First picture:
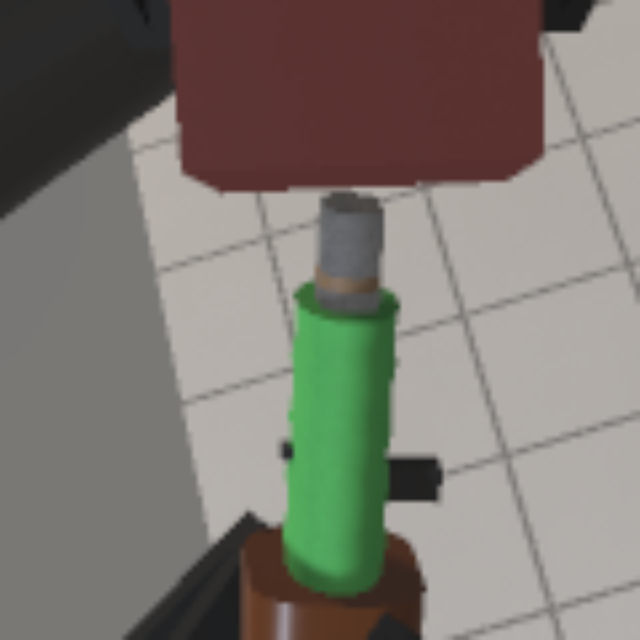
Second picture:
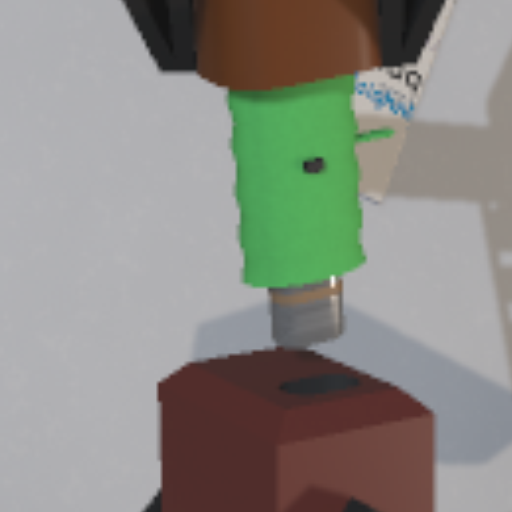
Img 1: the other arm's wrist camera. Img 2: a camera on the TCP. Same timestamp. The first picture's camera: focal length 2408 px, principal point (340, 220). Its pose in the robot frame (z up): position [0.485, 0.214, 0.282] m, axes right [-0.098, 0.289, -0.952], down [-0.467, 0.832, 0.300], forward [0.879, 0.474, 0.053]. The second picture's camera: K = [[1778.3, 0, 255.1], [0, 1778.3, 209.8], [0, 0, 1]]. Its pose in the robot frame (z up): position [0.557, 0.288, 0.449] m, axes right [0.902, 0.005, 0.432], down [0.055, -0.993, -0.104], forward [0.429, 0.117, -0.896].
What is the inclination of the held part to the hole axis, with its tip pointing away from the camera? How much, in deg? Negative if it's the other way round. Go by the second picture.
8

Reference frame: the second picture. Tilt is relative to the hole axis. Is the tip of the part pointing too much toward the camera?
No

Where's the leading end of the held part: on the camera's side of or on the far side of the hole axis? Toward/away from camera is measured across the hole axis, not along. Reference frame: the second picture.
far side

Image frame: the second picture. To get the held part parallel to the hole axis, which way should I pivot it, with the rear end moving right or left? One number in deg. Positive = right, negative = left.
3

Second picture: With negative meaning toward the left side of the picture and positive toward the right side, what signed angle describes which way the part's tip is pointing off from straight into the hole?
+3°

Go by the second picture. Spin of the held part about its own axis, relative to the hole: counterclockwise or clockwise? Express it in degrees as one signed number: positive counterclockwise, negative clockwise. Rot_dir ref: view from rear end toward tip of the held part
-5

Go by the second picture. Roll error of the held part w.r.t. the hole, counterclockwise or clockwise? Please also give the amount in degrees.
clockwise, 5°

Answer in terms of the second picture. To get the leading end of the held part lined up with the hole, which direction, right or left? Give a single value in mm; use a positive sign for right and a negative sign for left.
1.0
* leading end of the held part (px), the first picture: (352, 203)
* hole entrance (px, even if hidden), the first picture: (298, 158)
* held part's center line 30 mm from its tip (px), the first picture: (331, 591)
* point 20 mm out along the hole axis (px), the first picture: (311, 414)
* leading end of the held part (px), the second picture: (308, 336)
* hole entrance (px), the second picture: (320, 384)
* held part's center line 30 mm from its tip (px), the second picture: (288, 45)
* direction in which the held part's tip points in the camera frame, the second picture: [0.07, 0.94, 0.32]
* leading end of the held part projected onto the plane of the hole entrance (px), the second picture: (309, 374)
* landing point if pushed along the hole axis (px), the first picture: (349, 152)

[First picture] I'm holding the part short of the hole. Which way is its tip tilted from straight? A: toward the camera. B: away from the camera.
B
